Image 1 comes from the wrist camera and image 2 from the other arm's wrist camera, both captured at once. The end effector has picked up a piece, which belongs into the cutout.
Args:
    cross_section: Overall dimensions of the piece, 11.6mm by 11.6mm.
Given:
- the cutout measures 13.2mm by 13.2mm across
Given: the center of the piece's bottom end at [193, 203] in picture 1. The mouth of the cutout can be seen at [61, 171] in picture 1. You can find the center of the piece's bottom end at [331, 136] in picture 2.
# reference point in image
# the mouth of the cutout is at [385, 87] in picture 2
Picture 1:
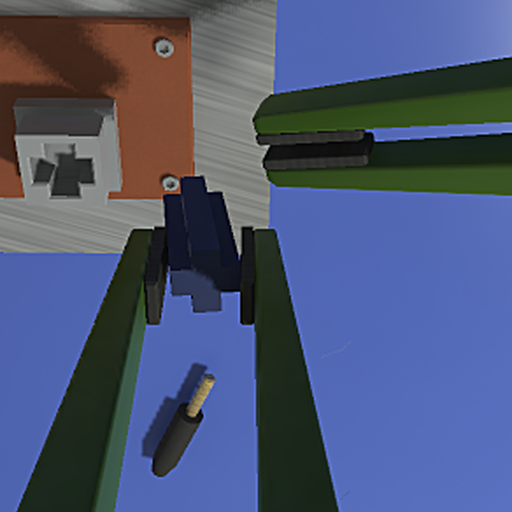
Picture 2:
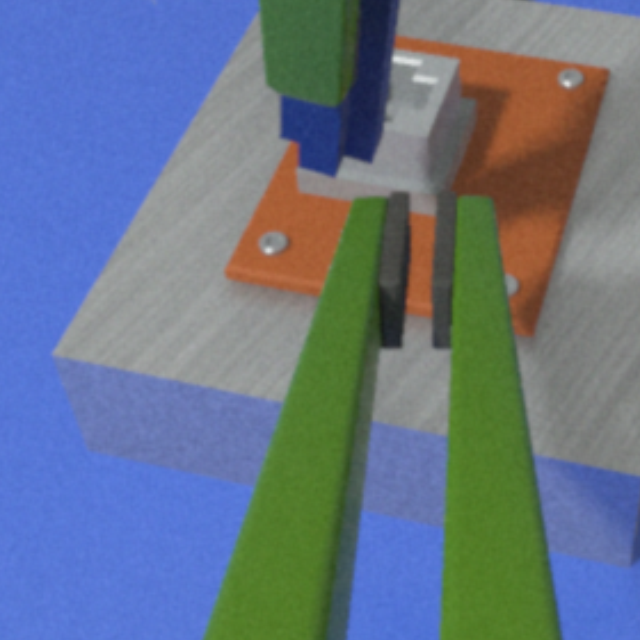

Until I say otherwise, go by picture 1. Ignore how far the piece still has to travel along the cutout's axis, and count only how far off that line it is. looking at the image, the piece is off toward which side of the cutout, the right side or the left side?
the right side
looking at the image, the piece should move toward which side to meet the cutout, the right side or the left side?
the left side
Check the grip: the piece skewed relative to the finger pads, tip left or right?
left
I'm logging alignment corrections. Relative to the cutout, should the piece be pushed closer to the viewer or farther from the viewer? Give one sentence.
It should be pushed farther from the viewer.
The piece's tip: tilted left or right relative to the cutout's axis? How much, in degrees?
left, 4 degrees
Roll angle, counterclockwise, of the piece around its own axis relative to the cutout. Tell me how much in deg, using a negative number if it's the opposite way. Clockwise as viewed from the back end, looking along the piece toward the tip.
1
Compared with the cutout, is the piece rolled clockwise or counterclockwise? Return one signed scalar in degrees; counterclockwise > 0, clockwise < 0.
1
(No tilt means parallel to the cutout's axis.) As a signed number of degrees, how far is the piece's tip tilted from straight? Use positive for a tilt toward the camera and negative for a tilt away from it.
-12°
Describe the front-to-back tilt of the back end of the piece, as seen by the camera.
Leaning toward the camera
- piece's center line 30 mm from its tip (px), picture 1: [205, 273]
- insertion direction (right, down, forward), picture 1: [0.00, -0.59, 0.81]
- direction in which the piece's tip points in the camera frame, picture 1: [-0.12, -0.43, 0.89]
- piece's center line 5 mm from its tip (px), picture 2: [333, 110]
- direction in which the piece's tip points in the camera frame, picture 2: [-0.14, 0.56, 0.82]
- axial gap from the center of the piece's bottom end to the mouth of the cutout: 16.9 mm
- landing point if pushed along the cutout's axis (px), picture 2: [342, 232]
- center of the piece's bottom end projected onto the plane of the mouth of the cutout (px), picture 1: [196, 160]
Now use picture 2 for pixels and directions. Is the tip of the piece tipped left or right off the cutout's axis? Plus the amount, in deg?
left, 7 degrees
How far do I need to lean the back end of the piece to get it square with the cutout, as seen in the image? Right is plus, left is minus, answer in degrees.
-7°
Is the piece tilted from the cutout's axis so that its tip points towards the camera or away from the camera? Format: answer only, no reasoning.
away
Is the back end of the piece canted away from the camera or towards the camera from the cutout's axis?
towards
